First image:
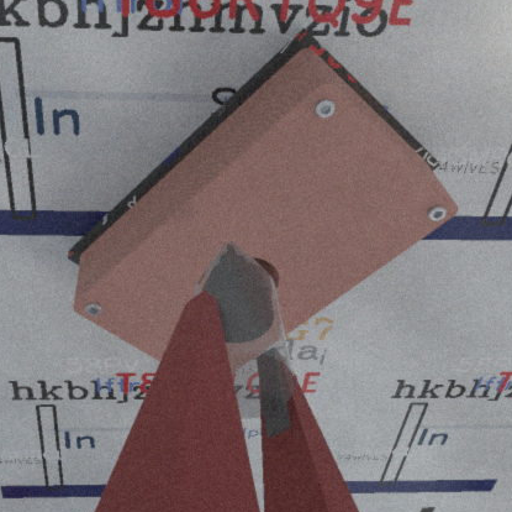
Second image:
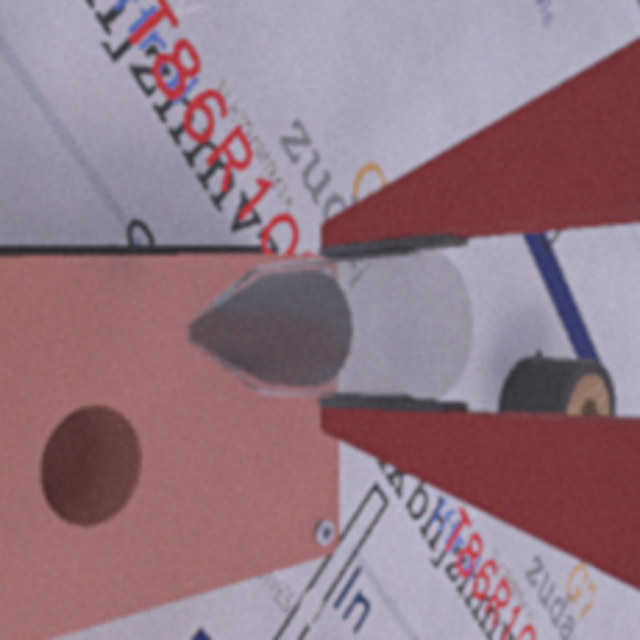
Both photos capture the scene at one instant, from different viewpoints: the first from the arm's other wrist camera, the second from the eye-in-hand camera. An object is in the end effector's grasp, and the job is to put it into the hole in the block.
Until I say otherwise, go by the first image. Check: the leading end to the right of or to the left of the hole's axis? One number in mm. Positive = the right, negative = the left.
-2.9
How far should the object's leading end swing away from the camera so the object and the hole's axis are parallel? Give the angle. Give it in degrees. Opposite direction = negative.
-3
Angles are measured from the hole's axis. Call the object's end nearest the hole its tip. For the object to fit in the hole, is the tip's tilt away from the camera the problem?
Yes
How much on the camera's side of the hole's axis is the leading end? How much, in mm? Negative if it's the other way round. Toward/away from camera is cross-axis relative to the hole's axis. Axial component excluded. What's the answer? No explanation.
25.1
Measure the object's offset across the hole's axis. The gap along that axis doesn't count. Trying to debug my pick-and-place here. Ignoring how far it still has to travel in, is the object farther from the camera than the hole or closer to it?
Closer
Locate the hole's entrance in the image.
[246, 282]
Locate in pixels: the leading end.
[230, 248]
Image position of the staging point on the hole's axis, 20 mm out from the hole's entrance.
[255, 332]
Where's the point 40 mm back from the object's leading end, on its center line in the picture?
[243, 363]
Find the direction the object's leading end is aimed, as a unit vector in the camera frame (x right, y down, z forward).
[0.00, -0.49, 0.87]
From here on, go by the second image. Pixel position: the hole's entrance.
[92, 465]
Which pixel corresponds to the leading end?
[195, 332]
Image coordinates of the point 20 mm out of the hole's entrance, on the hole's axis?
[169, 484]
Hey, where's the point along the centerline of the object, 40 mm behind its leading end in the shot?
[391, 325]
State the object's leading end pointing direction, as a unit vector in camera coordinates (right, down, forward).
[-0.67, 0.00, 0.74]
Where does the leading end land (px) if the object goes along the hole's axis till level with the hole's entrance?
[149, 329]
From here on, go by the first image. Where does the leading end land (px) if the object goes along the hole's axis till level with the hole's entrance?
[225, 221]
